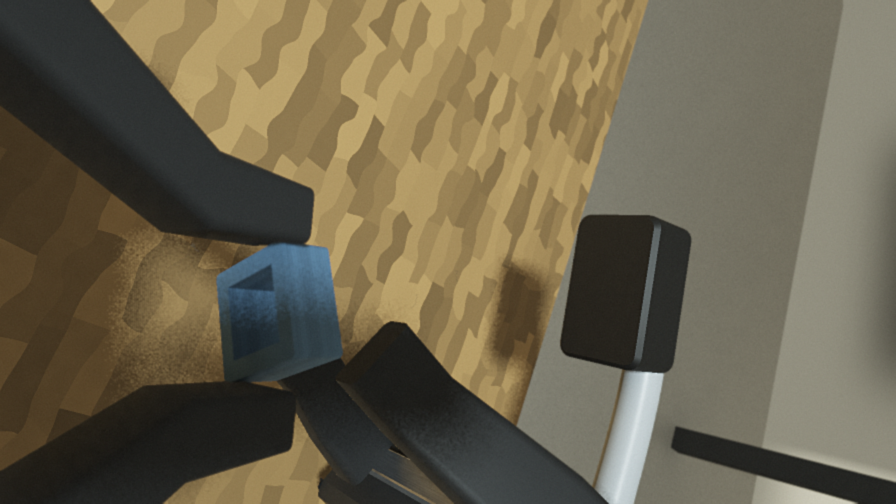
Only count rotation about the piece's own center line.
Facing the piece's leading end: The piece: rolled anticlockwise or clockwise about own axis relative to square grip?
clockwise
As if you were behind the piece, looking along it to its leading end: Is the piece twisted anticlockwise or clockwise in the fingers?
anticlockwise
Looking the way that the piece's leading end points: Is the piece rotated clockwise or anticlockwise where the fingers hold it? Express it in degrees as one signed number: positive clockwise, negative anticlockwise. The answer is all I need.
-19
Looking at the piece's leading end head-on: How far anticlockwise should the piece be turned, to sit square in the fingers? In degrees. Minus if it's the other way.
19
